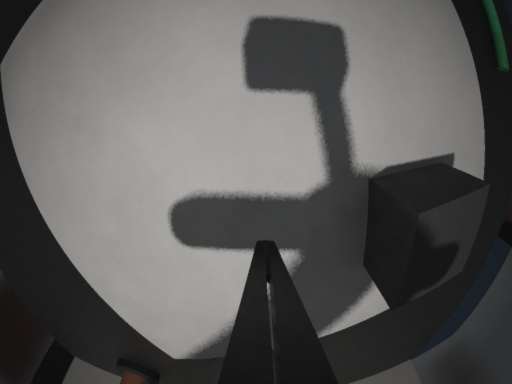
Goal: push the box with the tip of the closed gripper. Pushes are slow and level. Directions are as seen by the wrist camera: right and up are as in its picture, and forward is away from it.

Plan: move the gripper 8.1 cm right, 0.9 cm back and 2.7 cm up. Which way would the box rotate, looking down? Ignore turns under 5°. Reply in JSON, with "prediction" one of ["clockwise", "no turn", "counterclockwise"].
{"prediction": "clockwise"}

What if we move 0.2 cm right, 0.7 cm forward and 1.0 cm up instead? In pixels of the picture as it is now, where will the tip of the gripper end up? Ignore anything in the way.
[268, 225]

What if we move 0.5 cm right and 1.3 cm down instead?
[272, 265]
